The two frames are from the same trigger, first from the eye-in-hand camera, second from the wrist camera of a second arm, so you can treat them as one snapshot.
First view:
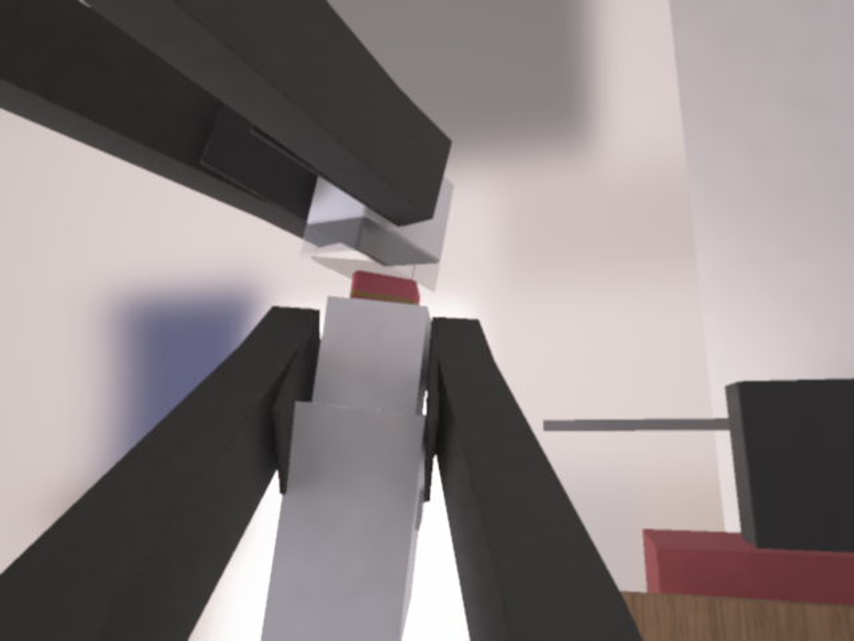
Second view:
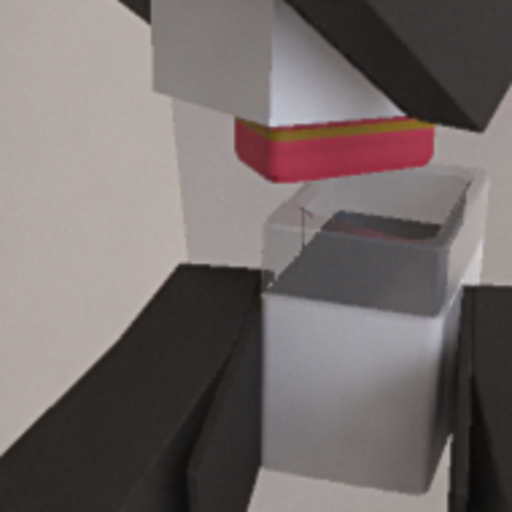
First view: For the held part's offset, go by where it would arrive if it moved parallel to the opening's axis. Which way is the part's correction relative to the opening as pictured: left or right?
Left

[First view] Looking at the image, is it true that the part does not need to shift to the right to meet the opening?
Yes

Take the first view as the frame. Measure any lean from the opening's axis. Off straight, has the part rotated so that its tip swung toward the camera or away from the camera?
Toward the camera

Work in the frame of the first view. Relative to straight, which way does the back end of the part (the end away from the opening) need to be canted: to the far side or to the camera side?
Camera side

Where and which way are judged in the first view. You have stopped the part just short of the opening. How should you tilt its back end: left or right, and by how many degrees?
Left, 4.0°

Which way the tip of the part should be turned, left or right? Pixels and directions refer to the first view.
It should be turned to the right.

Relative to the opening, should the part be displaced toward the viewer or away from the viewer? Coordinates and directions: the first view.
Away from the viewer
